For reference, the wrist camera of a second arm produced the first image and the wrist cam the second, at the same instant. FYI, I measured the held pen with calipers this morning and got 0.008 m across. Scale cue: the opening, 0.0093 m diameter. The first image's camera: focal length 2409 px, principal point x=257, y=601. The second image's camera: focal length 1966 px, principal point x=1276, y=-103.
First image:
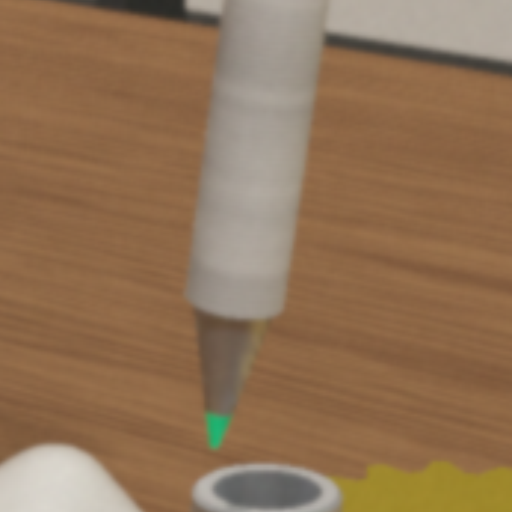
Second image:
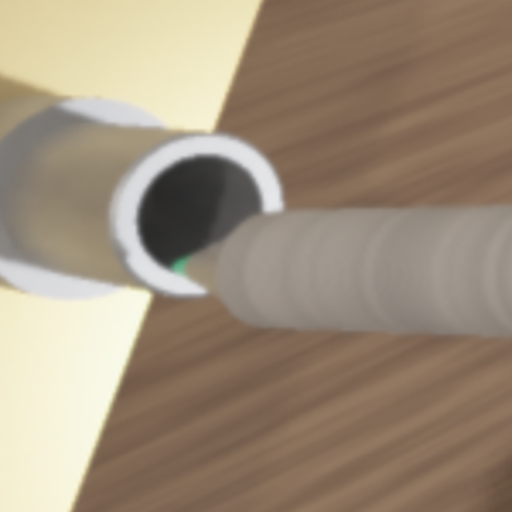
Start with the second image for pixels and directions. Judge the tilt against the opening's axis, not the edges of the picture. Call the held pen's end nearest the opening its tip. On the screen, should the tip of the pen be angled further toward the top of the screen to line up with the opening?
Yes
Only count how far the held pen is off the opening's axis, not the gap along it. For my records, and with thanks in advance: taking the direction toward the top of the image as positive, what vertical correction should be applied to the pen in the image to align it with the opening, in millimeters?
+4.0 mm
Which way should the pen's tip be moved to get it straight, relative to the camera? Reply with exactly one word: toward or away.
away
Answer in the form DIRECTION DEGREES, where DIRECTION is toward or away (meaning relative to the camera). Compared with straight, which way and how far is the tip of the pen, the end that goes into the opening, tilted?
toward 4
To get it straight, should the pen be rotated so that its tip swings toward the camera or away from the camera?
Away from the camera
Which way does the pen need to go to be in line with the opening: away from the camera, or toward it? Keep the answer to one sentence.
It needs to go away from the camera.
